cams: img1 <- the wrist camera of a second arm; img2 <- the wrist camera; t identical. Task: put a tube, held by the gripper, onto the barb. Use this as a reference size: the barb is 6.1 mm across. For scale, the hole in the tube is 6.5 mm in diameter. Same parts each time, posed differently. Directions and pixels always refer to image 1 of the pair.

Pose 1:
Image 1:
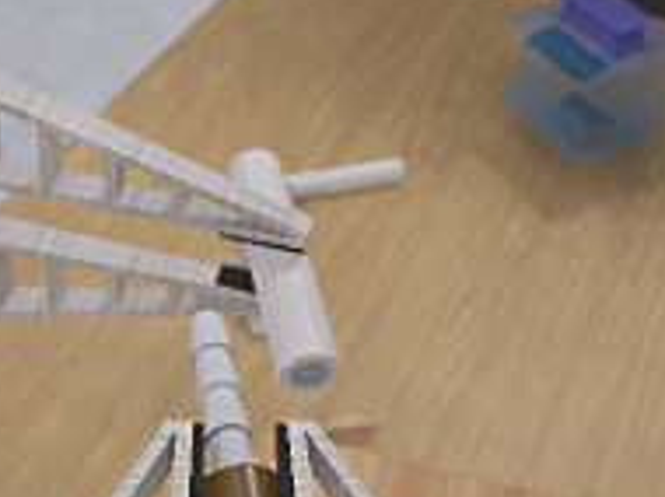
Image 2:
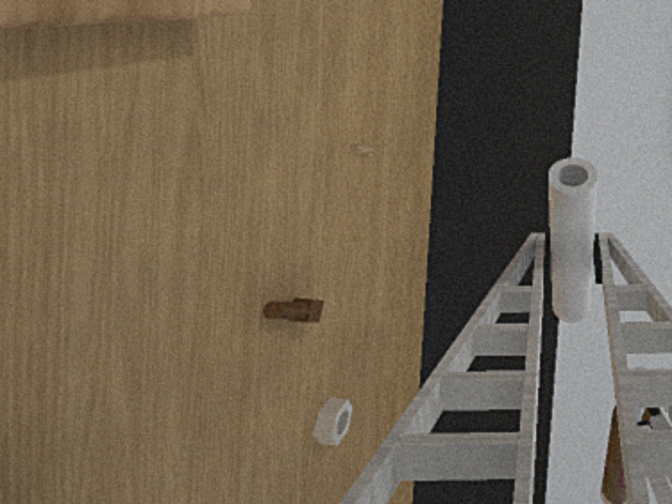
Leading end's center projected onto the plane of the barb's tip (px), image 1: [314, 388]

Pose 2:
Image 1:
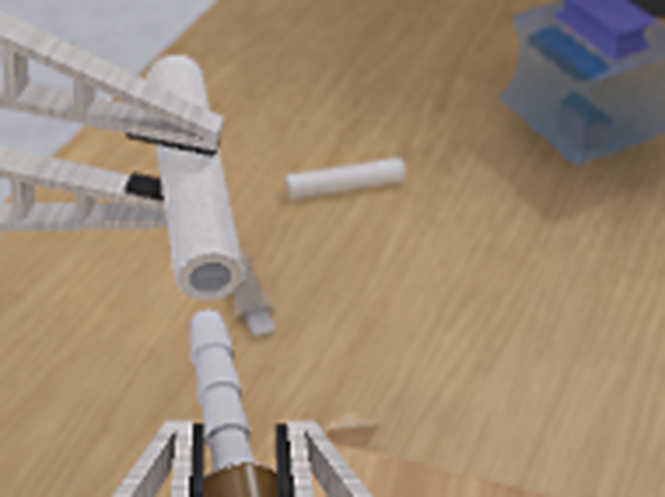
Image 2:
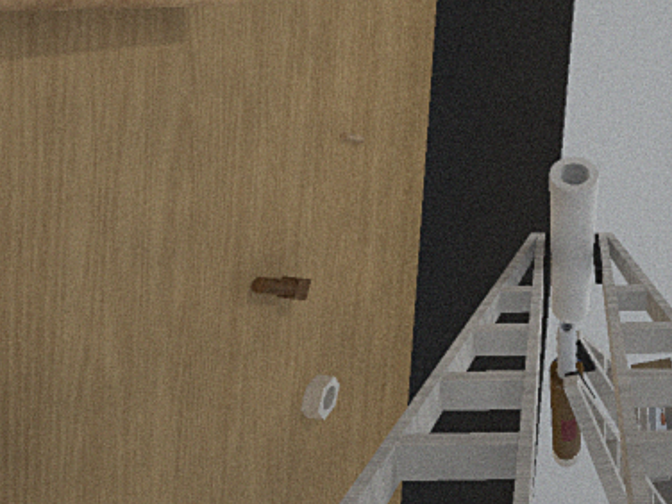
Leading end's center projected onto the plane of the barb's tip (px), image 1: [218, 316]

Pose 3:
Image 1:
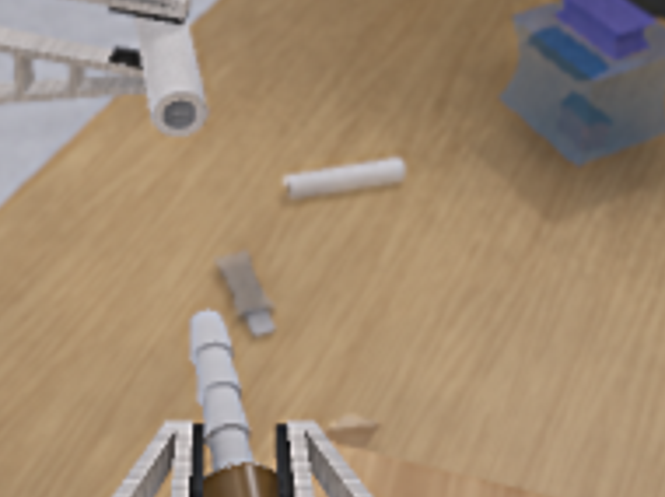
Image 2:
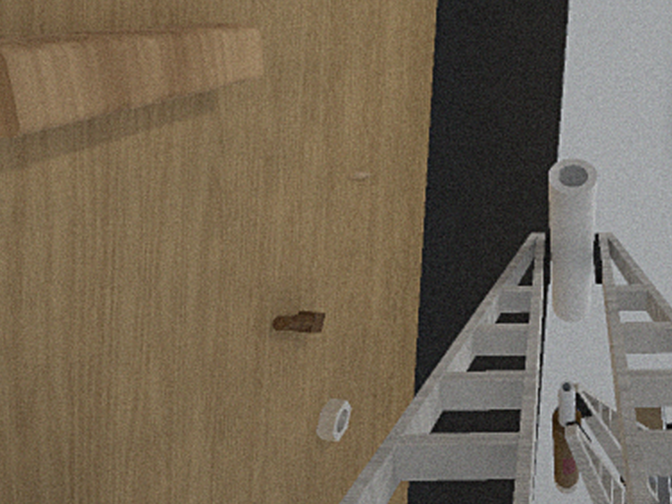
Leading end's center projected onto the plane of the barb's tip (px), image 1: [220, 314]
